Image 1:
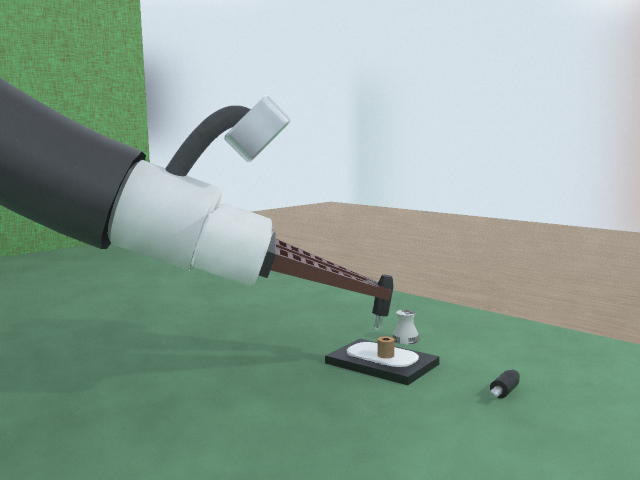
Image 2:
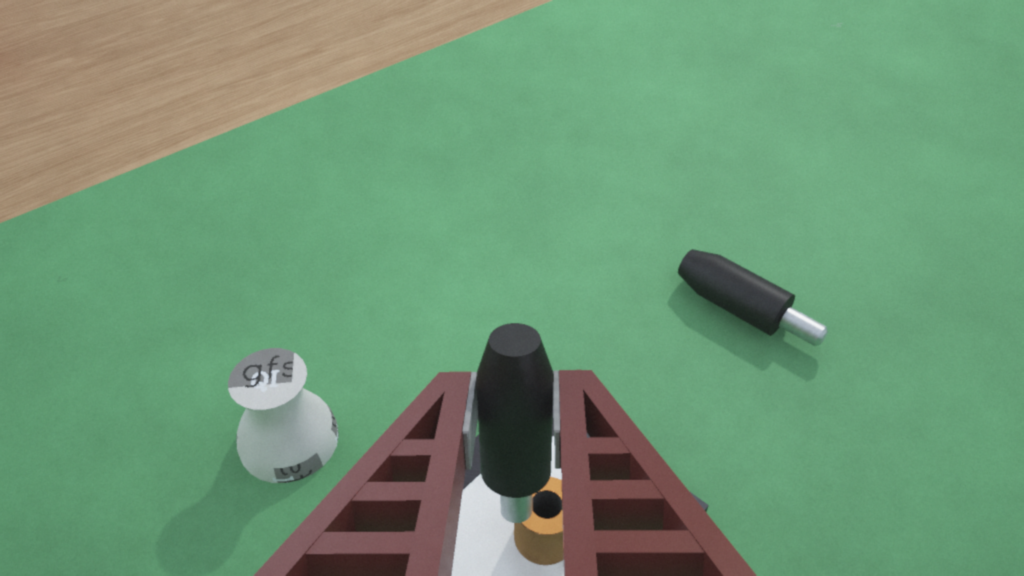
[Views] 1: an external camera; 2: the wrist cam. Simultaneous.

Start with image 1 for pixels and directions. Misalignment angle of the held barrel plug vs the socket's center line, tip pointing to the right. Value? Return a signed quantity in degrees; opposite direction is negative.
-10

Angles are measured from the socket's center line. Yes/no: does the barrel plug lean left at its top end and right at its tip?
no

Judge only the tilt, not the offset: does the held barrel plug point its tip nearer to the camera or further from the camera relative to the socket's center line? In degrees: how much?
3° nearer

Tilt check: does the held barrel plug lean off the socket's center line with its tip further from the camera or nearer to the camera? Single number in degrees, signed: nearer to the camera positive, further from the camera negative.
3

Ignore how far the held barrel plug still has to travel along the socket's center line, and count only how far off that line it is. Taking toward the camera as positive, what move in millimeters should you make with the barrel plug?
4.5 mm

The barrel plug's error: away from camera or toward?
Away from the camera.

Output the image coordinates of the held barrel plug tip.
(377, 328)

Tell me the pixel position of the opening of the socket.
(386, 339)

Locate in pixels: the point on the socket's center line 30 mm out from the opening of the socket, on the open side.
(386, 298)

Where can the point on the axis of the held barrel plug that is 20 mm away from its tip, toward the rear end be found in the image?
(382, 301)

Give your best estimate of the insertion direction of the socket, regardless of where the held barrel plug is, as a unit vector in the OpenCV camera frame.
[0.01, 0.98, 0.17]

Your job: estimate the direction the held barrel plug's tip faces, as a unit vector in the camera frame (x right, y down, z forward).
[-0.16, 0.98, 0.14]

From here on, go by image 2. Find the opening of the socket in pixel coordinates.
(546, 504)

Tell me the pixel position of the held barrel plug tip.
(516, 513)

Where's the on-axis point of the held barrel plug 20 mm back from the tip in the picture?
(515, 431)

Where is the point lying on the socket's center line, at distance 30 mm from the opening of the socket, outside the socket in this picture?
(552, 407)

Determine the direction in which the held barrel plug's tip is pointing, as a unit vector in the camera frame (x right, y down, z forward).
[0.01, 0.81, 0.59]

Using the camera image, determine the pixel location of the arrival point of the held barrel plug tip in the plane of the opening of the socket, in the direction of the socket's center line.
(516, 530)

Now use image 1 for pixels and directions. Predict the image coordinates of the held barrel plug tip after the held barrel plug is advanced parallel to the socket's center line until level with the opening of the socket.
(377, 337)
